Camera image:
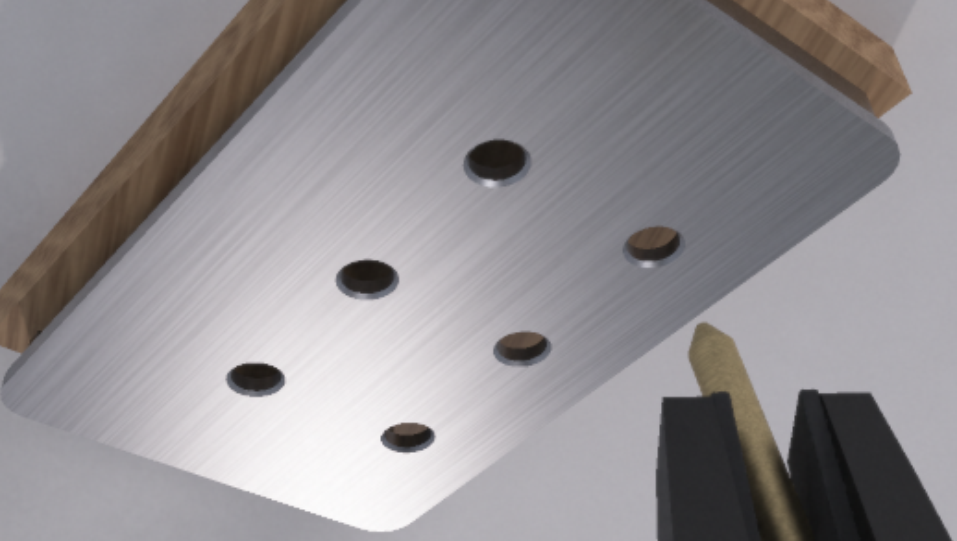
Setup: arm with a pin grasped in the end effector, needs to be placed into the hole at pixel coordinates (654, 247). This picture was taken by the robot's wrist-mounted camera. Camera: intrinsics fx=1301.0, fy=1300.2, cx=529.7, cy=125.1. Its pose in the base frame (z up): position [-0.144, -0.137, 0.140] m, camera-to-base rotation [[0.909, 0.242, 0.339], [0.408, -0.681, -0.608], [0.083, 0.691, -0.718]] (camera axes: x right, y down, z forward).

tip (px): (702, 326)
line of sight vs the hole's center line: 50 degrees
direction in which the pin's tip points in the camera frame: [-0.22, -0.68, 0.70]
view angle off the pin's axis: 56 degrees
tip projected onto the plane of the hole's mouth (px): (664, 157)
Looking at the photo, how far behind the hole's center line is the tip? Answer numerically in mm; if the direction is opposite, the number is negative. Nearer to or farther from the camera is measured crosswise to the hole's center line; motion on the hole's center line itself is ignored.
-17.6
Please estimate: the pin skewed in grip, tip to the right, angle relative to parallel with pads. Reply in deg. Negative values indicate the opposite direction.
-11
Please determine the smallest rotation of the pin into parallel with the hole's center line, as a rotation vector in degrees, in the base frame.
[3, -7, 0]
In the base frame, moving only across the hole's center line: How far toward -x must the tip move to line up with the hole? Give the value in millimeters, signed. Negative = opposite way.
-7.3
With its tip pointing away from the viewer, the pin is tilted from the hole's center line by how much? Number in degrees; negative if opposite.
-2
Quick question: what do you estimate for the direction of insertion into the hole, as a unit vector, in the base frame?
[0.00, 0.00, -1.00]
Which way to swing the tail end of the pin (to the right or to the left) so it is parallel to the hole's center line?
left
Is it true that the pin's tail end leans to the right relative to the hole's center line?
yes
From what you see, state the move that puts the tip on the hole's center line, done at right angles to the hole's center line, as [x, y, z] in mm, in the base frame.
[7.3, -16.5, 0.0]
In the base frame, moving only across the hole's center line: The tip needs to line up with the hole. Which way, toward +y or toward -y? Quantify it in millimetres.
16.5 mm -y
